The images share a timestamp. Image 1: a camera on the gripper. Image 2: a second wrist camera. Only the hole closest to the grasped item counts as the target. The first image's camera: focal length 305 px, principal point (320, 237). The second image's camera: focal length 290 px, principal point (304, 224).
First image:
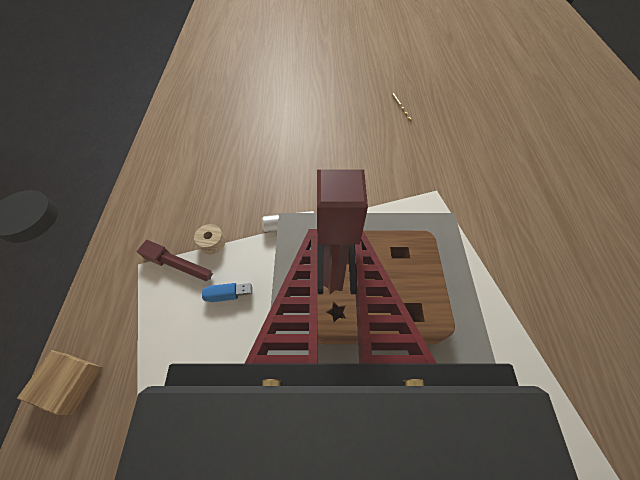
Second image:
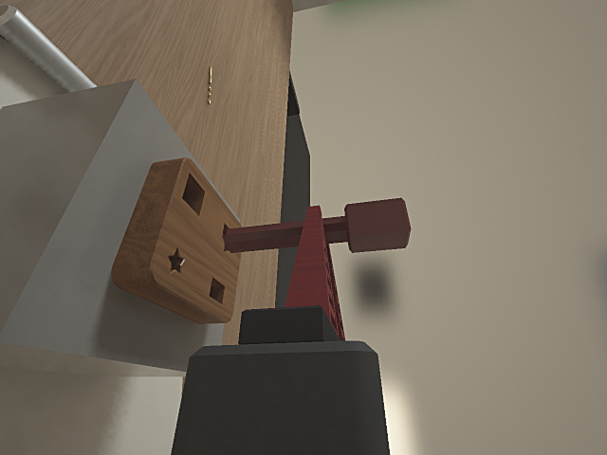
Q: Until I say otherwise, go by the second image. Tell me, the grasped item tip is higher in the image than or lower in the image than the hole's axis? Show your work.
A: Tip at (227, 241), hole at (176, 262)
Gap along the axis ≈ 22.1 mm
Pushed straight in, it lands at (176, 246)
Its miss has a component of 15.8 px up in the image
Scale that way ≈ 2.5 px/mm
Offset = 15.8 / 2.5 = 6.3 mm
Answer: Higher
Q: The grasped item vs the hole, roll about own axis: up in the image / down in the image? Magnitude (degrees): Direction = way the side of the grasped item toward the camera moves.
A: 0°
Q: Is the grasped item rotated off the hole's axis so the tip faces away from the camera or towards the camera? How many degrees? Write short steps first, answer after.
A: If it were straight, the grasped item would be seen about 65° from end-on
It's seen about 65° from end-on
Its rear end leans 65 - 65 = 0°
Answer: 0°
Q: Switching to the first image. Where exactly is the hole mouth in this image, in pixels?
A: (337, 312)
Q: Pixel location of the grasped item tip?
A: (332, 284)
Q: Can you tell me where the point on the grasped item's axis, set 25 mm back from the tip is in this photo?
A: (335, 258)
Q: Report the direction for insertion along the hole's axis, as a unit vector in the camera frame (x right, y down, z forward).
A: [0.00, 0.51, 0.86]
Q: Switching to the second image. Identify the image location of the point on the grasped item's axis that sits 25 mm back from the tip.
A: (290, 235)
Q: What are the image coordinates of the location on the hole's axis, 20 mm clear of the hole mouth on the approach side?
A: (223, 258)
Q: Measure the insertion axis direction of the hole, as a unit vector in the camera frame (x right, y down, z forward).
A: [-0.98, 0.09, 0.18]
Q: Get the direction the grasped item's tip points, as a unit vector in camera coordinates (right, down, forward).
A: [-0.98, 0.11, 0.17]
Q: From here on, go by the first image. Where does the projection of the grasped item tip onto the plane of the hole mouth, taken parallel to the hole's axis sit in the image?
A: (331, 301)
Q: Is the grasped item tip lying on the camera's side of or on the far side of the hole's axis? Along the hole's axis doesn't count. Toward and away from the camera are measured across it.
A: Far side
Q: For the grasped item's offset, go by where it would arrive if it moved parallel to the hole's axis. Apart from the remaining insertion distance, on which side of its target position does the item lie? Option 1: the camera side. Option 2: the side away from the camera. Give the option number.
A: 2
